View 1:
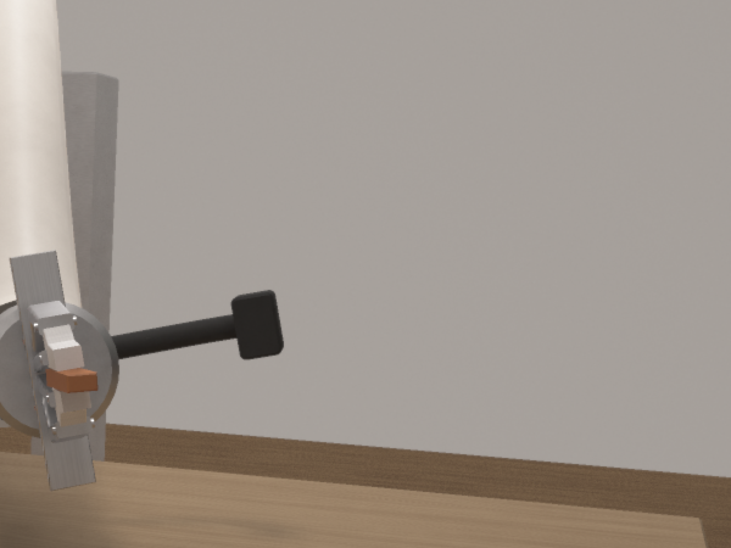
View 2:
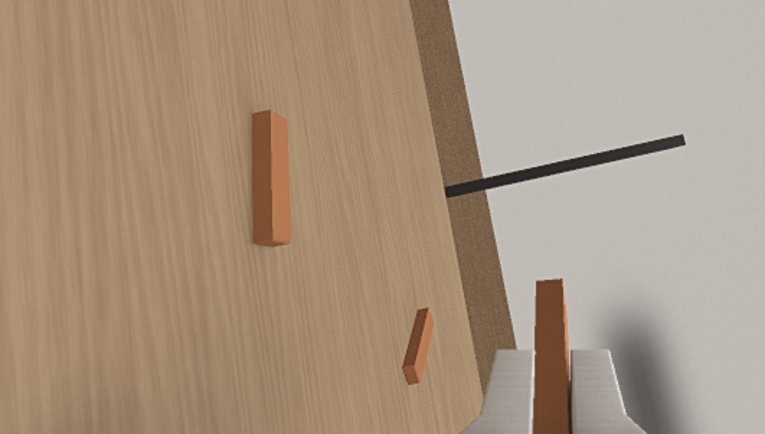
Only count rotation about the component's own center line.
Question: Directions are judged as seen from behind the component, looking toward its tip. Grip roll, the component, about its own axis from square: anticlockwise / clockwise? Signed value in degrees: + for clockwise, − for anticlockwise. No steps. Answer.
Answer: -6
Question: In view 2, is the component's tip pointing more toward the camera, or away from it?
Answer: Away
